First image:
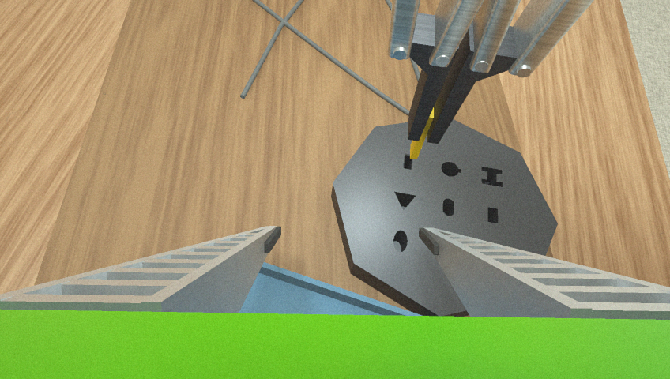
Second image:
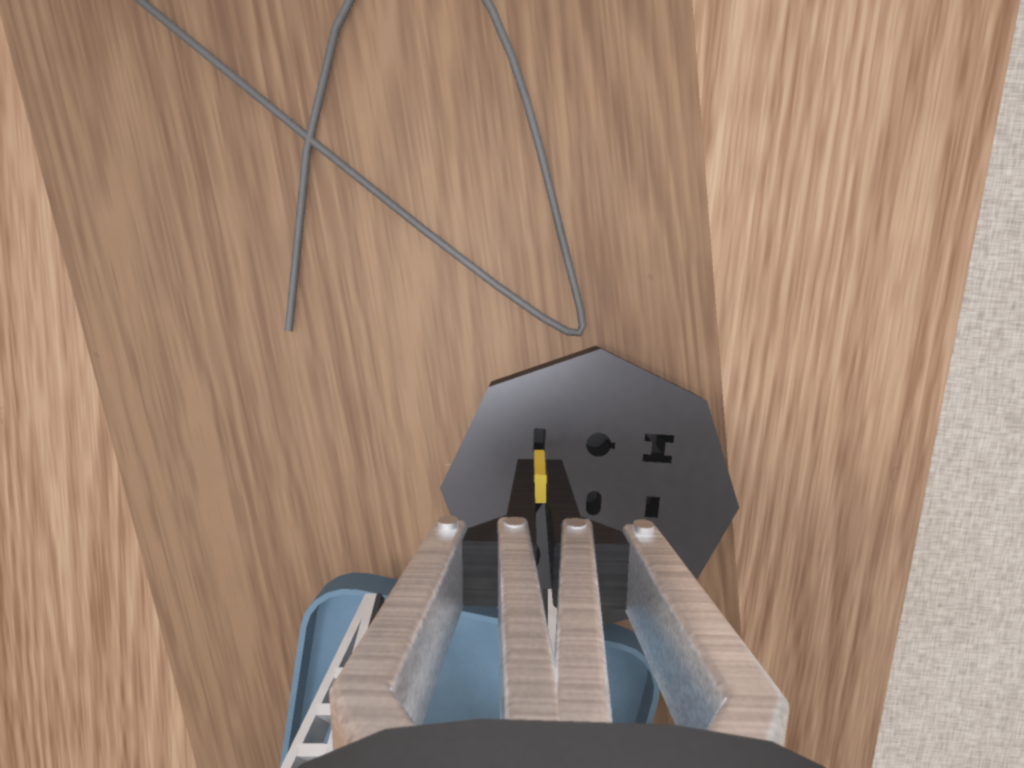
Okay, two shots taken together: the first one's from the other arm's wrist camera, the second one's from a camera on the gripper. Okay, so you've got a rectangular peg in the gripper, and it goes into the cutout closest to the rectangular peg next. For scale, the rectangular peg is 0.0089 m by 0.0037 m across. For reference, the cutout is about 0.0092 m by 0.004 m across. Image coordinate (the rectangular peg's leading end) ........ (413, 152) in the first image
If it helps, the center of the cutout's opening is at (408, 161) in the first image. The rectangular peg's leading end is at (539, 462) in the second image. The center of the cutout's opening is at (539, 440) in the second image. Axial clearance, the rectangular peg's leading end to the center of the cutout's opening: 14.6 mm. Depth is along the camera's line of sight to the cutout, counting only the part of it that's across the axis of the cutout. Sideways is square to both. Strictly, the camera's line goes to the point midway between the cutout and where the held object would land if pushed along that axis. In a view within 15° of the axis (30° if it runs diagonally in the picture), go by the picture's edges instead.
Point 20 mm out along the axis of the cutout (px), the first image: (417, 139)
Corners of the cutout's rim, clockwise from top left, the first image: (405, 154), (412, 155), (411, 169), (403, 167)
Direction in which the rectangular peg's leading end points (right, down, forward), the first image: [-0.06, 0.53, 0.84]
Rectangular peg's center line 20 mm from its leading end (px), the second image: (539, 478)
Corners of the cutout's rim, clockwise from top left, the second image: (535, 429), (545, 429), (543, 452), (533, 451)
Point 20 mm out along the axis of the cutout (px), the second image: (540, 455)
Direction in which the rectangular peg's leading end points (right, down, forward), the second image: [0.04, -0.11, 0.99]
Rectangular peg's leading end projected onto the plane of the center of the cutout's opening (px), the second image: (538, 450)
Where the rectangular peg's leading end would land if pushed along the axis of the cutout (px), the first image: (407, 167)
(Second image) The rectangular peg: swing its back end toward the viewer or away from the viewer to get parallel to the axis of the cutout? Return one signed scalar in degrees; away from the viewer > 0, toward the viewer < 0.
2
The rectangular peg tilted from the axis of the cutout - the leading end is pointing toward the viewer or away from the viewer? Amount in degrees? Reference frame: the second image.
2° away
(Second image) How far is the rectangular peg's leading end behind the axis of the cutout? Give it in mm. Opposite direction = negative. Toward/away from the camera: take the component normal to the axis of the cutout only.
4.0
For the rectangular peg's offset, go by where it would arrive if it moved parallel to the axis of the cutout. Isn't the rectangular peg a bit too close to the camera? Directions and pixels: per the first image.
Yes
